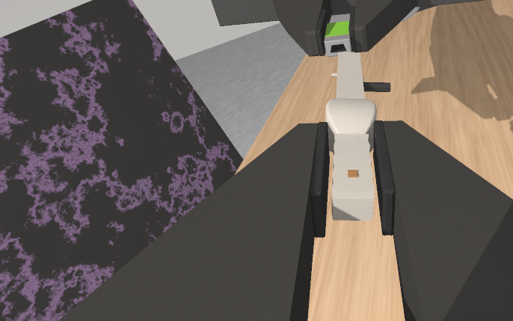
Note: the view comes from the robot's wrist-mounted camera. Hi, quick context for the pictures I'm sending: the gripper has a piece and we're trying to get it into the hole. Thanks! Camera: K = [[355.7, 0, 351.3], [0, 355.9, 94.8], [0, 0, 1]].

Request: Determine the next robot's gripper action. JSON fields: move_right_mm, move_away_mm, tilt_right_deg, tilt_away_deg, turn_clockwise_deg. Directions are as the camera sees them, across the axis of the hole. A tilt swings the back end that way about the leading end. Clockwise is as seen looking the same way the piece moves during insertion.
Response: {"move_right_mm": -3.7, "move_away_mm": -0.5, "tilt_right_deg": 0, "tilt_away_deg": 0, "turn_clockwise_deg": -9}

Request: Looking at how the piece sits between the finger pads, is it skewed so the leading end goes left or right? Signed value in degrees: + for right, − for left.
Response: 0
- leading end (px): (348, 54)
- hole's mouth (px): (338, 48)
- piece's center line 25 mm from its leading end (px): (349, 86)
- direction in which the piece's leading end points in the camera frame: [-0.02, -0.45, 0.89]
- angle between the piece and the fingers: 0°
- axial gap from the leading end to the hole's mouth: 5.0 mm
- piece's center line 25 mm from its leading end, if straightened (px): (349, 86)
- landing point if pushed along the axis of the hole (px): (348, 49)
